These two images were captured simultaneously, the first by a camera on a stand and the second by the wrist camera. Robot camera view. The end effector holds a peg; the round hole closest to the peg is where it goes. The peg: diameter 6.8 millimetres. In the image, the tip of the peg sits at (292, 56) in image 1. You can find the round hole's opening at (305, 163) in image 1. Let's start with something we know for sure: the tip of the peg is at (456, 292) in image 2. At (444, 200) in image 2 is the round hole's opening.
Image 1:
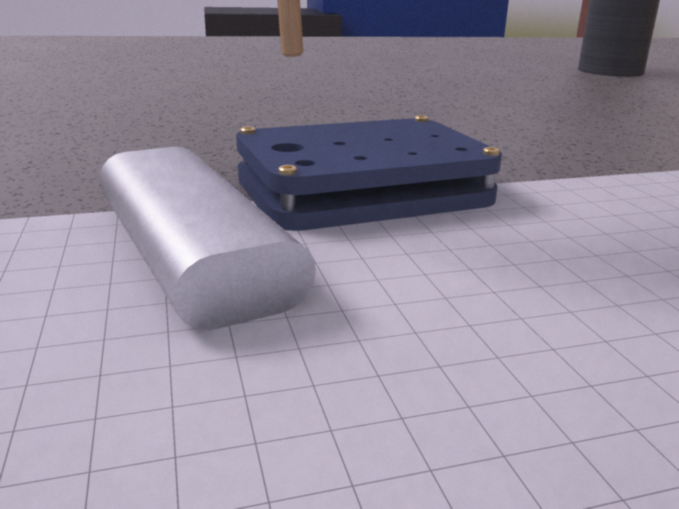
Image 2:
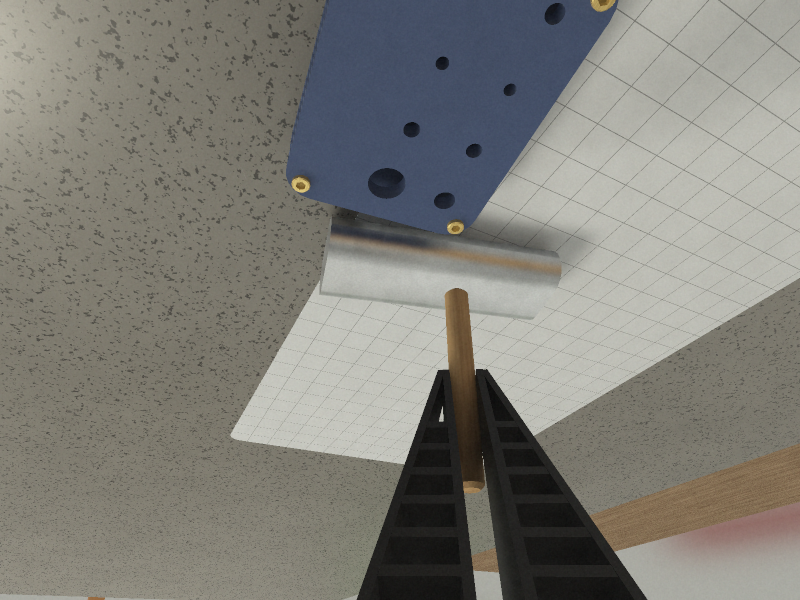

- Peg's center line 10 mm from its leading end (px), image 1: (290, 21)
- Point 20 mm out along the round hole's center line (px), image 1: (304, 103)
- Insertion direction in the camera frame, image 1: [-0.02, 0.91, 0.42]
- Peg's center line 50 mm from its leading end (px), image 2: (468, 463)
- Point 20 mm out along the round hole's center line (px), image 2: (451, 243)
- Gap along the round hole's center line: 35 mm
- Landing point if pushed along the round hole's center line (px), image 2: (444, 212)
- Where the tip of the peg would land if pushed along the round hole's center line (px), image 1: (293, 165)
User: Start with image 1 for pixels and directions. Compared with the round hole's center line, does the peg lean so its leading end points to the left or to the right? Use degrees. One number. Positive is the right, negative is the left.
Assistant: 4
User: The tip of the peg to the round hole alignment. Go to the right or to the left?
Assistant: Right
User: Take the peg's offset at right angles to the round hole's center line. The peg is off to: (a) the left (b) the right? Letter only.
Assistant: a
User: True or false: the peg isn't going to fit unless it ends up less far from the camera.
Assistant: False
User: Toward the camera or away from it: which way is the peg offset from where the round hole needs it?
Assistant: Toward
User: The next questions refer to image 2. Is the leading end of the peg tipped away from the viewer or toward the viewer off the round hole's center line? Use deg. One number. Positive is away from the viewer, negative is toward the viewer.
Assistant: -2
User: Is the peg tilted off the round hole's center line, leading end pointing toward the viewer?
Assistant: Yes
